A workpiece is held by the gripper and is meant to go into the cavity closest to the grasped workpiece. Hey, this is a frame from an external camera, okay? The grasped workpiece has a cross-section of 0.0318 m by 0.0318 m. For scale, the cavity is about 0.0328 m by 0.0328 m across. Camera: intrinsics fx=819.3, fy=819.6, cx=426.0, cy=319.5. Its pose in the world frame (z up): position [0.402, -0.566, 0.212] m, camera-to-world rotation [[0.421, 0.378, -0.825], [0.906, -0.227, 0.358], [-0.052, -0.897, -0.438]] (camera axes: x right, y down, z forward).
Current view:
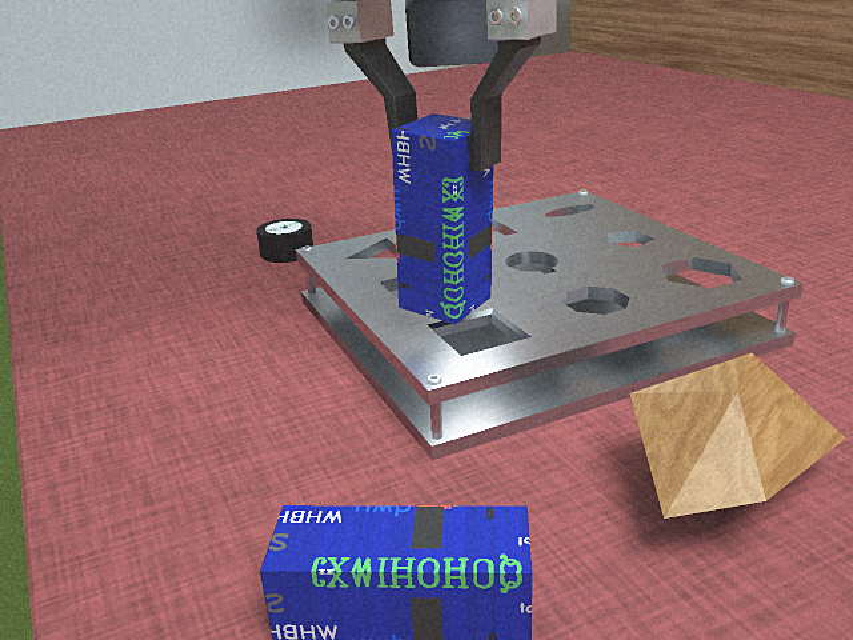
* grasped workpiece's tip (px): (445, 303)
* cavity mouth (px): (478, 330)
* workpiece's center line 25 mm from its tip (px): (444, 254)
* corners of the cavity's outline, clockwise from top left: (432, 325), (491, 310), (526, 336), (463, 353)
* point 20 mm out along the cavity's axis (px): (477, 292)
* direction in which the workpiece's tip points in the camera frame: [0.02, 0.88, 0.47]
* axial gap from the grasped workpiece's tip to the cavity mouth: 12.7 mm
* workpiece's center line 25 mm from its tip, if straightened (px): (443, 254)
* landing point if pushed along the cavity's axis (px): (446, 327)
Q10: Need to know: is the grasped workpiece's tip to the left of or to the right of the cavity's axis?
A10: left
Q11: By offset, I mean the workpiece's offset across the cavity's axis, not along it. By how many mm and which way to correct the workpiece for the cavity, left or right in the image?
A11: 15.1 mm right
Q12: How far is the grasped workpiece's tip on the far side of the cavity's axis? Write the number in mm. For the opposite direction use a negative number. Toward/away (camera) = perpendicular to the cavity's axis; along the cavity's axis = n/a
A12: 5.0
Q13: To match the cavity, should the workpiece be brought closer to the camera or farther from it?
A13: Closer
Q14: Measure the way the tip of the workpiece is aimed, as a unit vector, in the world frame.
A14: [-0.05, -0.01, -1.00]
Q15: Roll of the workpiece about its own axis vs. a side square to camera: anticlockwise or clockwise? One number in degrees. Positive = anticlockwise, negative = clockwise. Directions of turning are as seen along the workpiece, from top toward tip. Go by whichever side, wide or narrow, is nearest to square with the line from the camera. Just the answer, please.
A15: -33
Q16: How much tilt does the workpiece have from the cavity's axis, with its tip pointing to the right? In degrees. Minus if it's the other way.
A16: -2
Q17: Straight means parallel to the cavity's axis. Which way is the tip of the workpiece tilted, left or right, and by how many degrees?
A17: Left, 2 degrees
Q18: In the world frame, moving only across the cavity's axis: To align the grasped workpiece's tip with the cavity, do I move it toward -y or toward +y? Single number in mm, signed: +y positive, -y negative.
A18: 11.4
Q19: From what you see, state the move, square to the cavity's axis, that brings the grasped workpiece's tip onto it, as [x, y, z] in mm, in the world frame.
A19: [11.2, 11.4, 0.0]
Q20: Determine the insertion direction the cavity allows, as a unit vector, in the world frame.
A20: [0.00, 0.00, -1.00]
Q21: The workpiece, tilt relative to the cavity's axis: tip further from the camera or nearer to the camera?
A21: further
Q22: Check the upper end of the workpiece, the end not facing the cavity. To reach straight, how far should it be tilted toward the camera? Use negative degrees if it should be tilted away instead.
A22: -2°
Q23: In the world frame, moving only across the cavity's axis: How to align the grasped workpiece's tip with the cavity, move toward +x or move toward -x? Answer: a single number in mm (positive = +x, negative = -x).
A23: 11.2
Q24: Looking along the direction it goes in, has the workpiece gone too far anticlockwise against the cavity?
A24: Yes
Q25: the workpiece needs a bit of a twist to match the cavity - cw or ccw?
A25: cw
